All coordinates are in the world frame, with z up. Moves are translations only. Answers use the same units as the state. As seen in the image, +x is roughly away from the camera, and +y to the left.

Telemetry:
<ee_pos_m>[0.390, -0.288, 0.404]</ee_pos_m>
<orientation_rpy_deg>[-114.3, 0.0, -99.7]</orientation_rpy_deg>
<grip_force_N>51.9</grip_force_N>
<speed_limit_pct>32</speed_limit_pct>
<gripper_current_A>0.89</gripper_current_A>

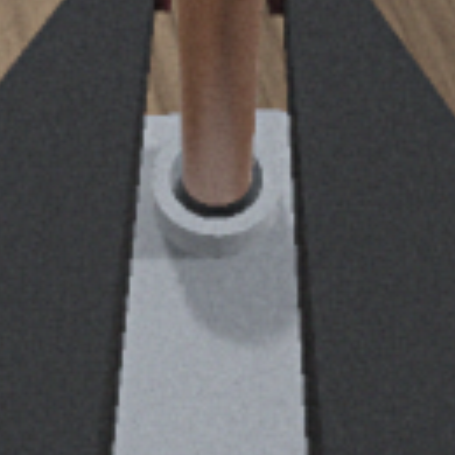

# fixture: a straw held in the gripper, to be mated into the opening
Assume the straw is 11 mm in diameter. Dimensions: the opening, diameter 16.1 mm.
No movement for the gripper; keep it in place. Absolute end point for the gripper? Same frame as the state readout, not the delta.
[0.390, -0.288, 0.404]

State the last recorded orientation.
[-114.3, 0.0, -99.7]
